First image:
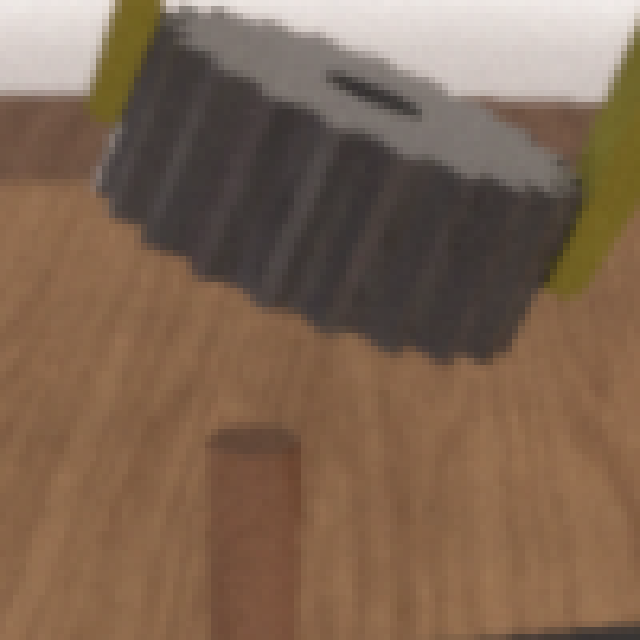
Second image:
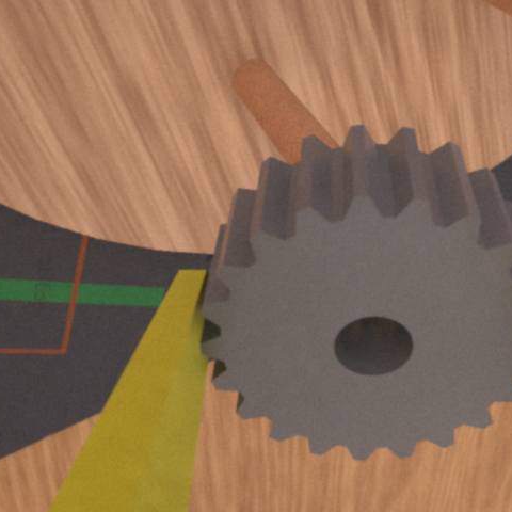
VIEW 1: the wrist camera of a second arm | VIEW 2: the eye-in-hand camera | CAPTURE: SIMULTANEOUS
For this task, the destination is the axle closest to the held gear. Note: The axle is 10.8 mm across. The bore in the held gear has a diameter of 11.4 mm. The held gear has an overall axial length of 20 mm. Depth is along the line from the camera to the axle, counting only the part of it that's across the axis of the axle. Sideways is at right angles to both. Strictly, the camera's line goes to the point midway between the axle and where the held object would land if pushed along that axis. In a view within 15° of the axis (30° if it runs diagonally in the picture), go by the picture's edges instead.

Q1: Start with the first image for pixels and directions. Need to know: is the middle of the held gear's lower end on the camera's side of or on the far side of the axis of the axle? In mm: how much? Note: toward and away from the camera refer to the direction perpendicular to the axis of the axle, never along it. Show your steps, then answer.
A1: The first image: leading end at [304, 258], axle at [253, 440]
The second image: leading end at [368, 264], axle at [348, 199]
Let g be the gap along the axis, d the offset away from the first image's camera, and s the offset to the right in the first image
s ≈ 5.8 mm
In the first image it looks 20.5 mm out along the axis: 0.94 g + 0.35 d = 20.5
In the second image it looks -4.1 mm across the axis (right is positive): -0.54 d - 0.84 s = -4.1
Solving: g = 22.3 mm, d = -1.4 mm
=> 1.4 mm to the camera's side

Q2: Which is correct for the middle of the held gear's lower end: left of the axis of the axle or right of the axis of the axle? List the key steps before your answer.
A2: Leading end at [304, 258], axle at [253, 440]
Gap along the axis ≈ 22.4 mm
Pushed straight on, it lands at [303, 444]
Its miss has a component of 50.3 px right
Scale that way ≈ 8.67 px/mm
Offset = 50.3 / 8.67 = 5.8 mm
=> right

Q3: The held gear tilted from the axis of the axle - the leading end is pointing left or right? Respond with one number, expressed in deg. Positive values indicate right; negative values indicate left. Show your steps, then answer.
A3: Leading end at [304, 258]
20 mm back along its center line: [373, 98]
If it were straight, that would be at [305, 84]
The difference has a component of 68.5 px right
At about 9.24 px/mm, that's 68.5 / 9.24 = 7.4 mm
Its rear end leans asin(7.4 / 20) = 22° that way, so its leading end points left
=> -22

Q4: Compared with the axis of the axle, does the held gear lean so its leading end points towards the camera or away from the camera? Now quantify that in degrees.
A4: 1° away
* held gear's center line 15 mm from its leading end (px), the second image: [372, 322]
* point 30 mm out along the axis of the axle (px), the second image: [419, 289]
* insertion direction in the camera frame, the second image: [-0.37, -0.57, 0.73]
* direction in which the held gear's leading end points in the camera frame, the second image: [0.00, -0.61, 0.79]
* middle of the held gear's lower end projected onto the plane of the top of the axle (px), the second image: [319, 198]

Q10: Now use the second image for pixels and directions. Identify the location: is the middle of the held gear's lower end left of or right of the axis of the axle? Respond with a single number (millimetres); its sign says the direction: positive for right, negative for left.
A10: -4.2

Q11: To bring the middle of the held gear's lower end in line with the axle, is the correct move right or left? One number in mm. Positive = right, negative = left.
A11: 4.2

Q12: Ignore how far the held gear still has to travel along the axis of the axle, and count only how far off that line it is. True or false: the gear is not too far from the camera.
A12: True
